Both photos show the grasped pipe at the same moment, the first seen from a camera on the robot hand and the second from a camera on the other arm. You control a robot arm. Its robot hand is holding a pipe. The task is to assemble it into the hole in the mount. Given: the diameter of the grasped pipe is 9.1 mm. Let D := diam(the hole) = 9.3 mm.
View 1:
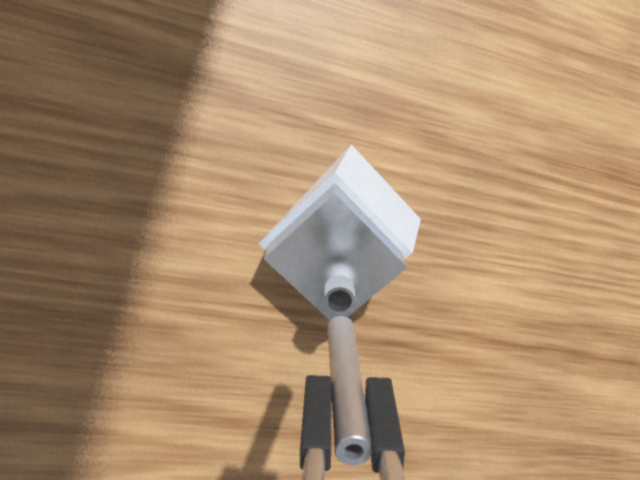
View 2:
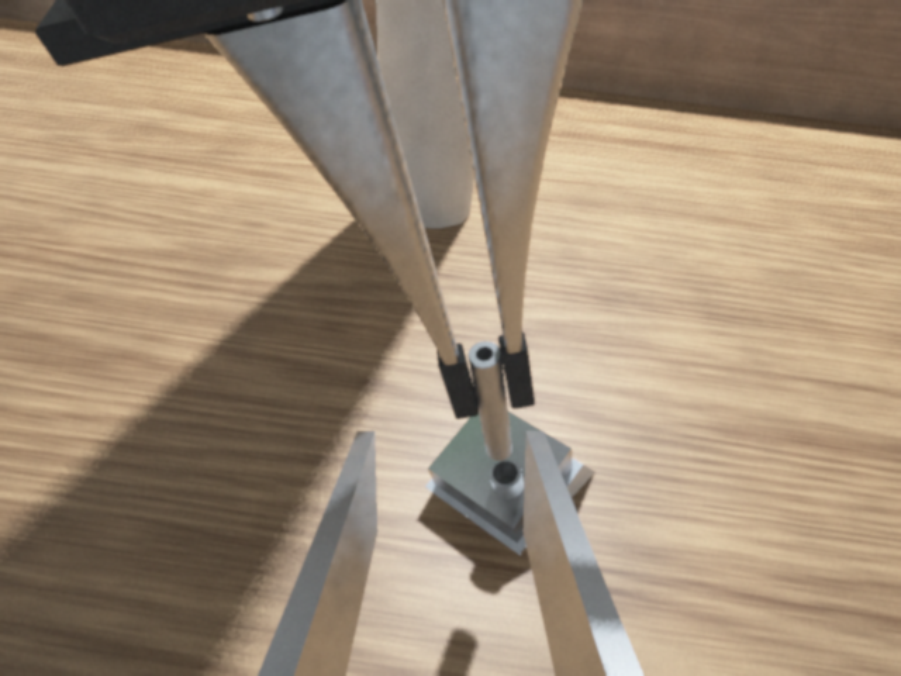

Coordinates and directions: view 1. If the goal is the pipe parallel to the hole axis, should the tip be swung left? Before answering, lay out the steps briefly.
Tip at [340, 327]
50 mm back along its center line: [351, 434]
If it were straight, that would be at [343, 434]
The difference has a component of 8.3 px right
At about 4.03 px/mm, that's 8.3 / 4.03 = 2.1 mm
Its rear end leans asin(2.1 / 50) = 2° that way, so its tip points left
=> No
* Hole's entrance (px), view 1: [339, 301]
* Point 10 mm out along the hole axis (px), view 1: [340, 314]
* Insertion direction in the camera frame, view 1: [0.02, -0.36, 0.93]
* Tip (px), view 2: [499, 448]
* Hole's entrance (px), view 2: [505, 472]
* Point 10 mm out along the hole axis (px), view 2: [502, 460]
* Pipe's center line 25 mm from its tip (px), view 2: [493, 411]
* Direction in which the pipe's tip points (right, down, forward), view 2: [0.13, 0.60, 0.79]
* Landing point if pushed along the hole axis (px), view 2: [505, 472]
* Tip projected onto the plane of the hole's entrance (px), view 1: [339, 300]
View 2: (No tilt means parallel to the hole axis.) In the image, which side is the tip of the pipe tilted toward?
Left
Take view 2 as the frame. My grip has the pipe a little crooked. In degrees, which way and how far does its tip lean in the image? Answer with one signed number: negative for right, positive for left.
2°
